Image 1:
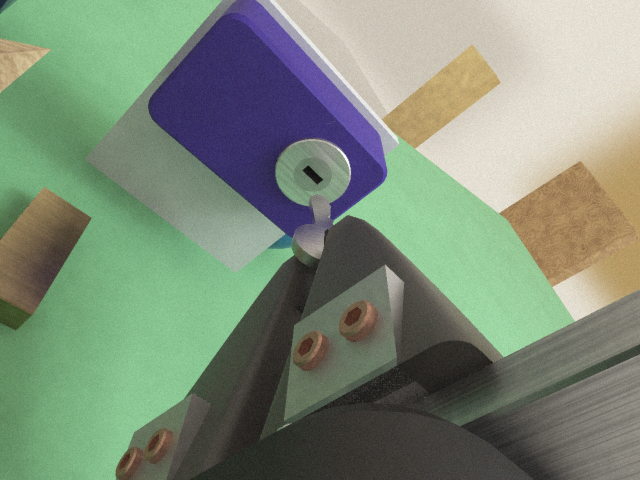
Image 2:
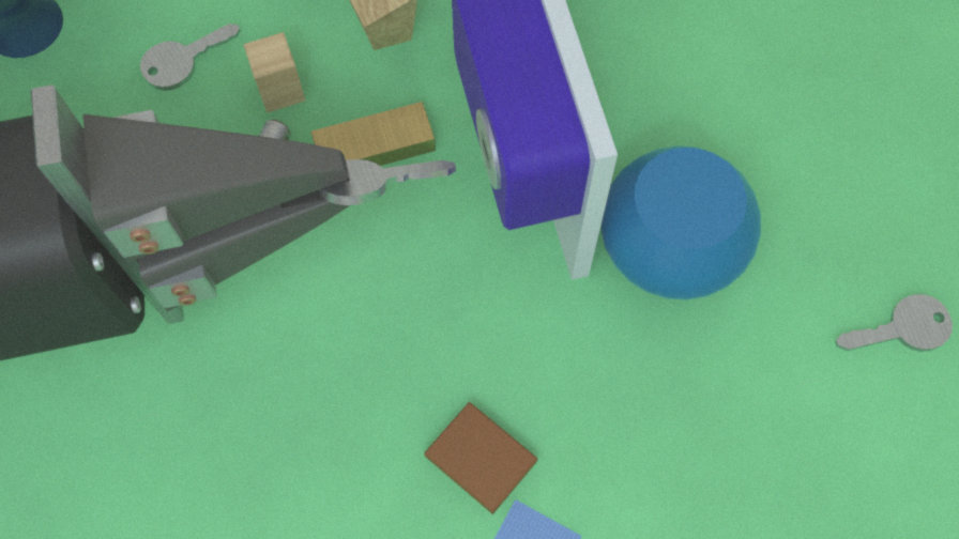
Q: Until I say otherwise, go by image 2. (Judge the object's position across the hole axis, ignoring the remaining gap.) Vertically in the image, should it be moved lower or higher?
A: Higher
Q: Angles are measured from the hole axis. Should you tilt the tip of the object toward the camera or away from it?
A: toward
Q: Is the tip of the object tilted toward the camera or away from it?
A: away
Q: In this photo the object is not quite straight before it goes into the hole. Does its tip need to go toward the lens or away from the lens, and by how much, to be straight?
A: Toward the lens, 8°
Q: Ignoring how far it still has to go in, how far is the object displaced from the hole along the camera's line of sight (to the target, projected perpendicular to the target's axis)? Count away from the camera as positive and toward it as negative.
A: -1 mm
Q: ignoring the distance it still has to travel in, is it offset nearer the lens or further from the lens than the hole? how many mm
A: nearer the lens, 1 mm
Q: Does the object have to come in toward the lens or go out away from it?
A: out
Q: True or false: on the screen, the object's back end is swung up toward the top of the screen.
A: True
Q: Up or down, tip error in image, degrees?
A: Down 4°
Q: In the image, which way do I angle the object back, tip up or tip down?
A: Tip up
